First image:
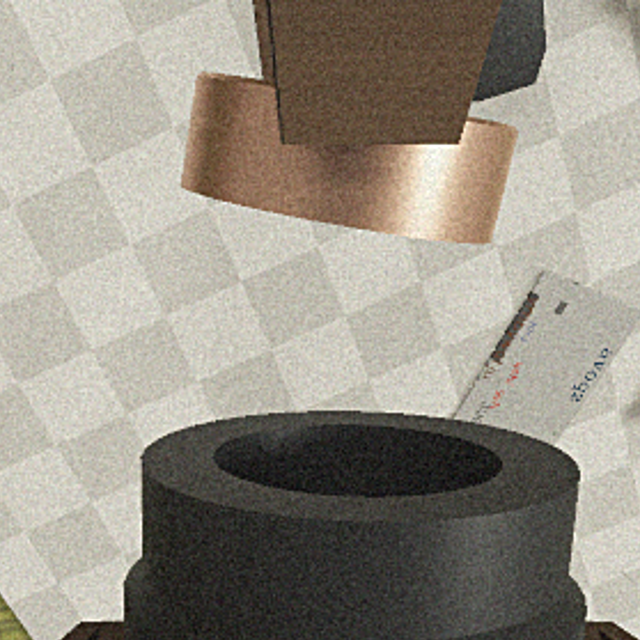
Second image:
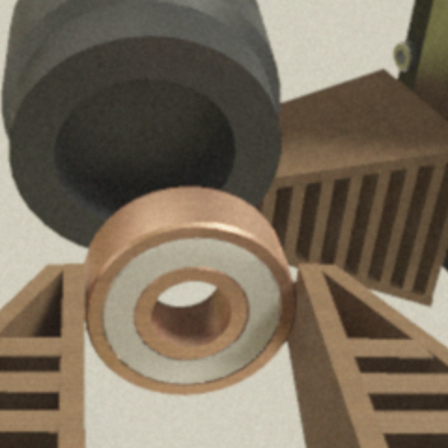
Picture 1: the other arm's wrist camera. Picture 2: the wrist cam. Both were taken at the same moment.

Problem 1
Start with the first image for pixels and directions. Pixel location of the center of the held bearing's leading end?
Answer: (335,212)

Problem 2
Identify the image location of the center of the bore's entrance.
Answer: (355,456)

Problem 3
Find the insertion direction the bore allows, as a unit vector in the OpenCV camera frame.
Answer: [0.00, 0.94, 0.35]

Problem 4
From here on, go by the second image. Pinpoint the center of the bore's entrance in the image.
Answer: (144,156)

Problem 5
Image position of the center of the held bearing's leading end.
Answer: (182,275)

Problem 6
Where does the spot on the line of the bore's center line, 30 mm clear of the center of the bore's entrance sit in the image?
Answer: (161,353)

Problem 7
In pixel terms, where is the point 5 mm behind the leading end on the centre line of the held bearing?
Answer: (189,303)

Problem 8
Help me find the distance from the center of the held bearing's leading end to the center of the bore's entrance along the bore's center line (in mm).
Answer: 17.2 mm

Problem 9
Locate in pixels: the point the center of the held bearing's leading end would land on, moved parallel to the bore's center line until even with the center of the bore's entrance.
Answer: (171,173)

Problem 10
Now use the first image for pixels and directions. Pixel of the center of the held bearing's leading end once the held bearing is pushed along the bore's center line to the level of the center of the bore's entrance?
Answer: (326,467)

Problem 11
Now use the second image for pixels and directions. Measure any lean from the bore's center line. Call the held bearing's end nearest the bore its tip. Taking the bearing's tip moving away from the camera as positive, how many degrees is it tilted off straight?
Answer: 9°

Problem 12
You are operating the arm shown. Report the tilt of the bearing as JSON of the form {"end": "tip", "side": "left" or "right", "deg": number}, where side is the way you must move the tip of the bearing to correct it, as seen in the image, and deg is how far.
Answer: {"end": "tip", "side": "right", "deg": 3}

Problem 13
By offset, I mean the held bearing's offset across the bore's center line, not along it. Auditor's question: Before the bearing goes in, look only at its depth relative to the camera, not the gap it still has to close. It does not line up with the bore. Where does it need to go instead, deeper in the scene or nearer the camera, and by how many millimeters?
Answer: Nearer the camera, 2.8 mm

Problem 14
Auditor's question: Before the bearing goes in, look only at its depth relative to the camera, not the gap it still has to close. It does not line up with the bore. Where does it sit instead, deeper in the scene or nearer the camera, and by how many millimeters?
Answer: Deeper in the scene, 2.8 mm

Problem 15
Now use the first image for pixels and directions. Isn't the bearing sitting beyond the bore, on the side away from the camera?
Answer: No
